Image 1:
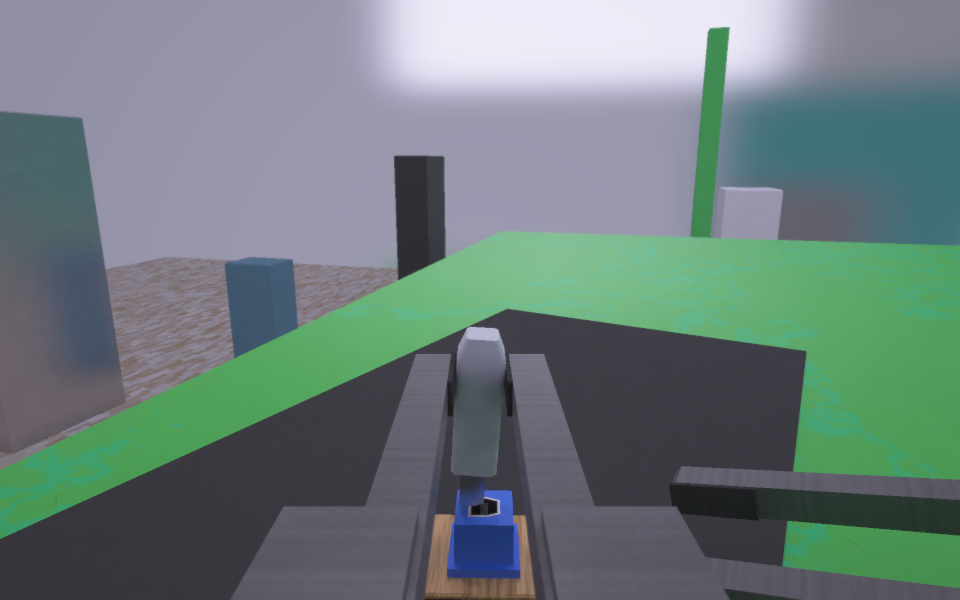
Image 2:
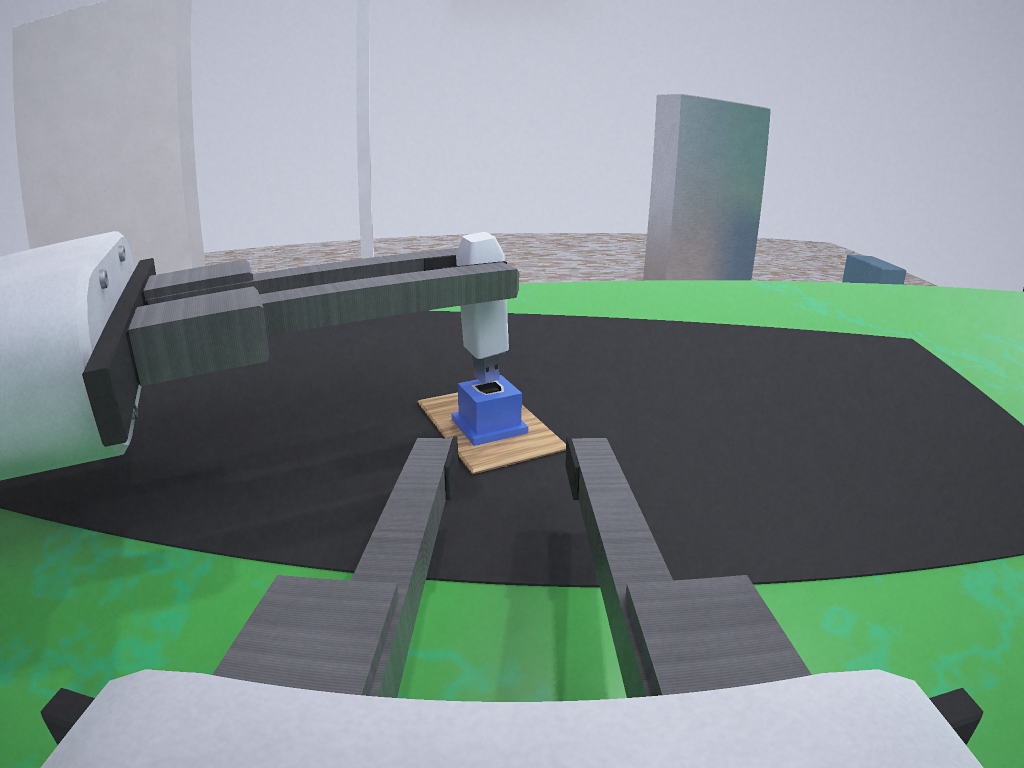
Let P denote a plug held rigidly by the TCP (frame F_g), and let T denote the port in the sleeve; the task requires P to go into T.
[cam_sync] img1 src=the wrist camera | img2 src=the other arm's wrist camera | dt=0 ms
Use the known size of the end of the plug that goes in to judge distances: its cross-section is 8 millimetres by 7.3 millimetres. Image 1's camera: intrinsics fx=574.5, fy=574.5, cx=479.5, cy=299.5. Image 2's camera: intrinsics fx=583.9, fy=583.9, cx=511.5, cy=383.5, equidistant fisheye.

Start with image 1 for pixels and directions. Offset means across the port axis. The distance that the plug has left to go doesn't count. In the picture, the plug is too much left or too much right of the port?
Too much left
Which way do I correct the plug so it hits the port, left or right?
right
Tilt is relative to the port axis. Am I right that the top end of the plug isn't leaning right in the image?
No
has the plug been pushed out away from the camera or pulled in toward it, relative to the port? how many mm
pushed out away from the camera, 1.4 mm
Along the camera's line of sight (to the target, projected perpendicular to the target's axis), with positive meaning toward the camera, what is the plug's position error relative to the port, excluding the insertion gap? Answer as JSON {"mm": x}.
{"mm": -1.4}
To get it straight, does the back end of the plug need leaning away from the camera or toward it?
Away from the camera
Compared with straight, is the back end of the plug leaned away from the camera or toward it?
Toward the camera
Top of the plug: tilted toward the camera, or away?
Toward
